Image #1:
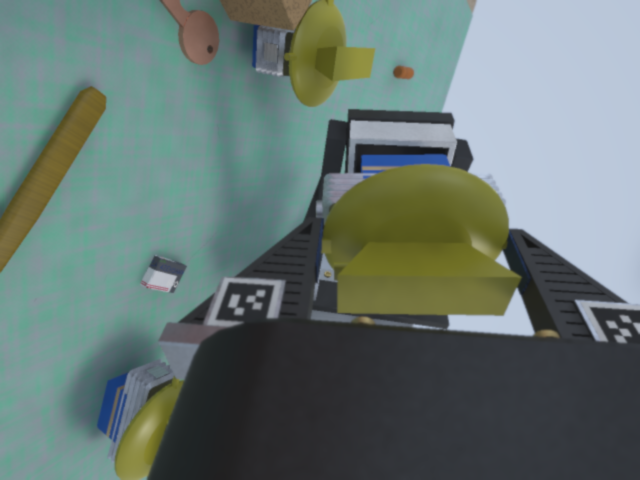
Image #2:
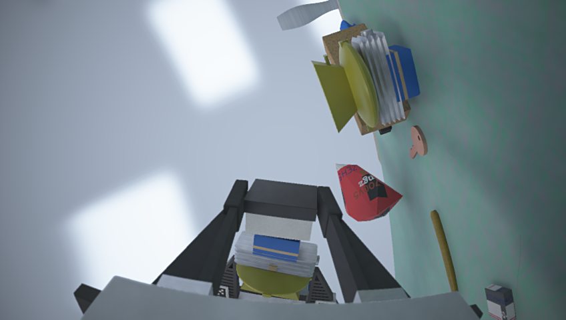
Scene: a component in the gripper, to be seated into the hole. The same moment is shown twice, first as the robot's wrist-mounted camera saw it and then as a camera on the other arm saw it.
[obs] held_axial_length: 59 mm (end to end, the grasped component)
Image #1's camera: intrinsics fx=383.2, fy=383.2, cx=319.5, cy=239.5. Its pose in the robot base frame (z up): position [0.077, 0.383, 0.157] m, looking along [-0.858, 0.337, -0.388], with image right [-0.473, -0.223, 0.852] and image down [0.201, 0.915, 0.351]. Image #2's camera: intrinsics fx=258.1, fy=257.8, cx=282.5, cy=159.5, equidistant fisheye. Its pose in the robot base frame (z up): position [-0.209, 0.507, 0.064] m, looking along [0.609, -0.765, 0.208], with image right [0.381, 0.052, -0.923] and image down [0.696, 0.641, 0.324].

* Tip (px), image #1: [399, 179]
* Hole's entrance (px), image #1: [397, 175]
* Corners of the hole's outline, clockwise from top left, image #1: [357, 145], [446, 149], [433, 203], [353, 199]
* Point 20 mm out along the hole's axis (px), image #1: [400, 204]
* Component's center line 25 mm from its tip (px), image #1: [408, 218]
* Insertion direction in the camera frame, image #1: [0.09, -0.66, 0.75]
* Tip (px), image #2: [279, 229]
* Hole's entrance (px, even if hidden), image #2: [280, 224]
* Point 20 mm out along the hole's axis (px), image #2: [278, 247]
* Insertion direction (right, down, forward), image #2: [0.08, -0.95, -0.31]
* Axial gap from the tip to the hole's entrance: 6.2 mm
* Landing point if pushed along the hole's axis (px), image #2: [280, 222]
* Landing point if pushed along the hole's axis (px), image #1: [398, 170]

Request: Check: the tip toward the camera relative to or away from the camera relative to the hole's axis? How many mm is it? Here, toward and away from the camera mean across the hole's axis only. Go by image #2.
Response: Away, 2.4 mm

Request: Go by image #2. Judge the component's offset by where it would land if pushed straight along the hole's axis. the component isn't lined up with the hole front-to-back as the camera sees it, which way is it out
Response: back, away from the camera

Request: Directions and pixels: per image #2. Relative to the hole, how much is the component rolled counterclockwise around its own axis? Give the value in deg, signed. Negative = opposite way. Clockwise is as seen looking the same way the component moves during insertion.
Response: +1.8

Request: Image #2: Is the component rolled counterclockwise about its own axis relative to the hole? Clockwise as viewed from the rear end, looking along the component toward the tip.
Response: Yes

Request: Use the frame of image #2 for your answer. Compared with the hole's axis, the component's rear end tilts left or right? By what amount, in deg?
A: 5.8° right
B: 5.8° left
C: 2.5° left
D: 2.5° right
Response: C

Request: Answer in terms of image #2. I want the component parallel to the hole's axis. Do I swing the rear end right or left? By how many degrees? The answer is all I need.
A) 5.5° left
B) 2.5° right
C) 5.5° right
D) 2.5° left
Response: B
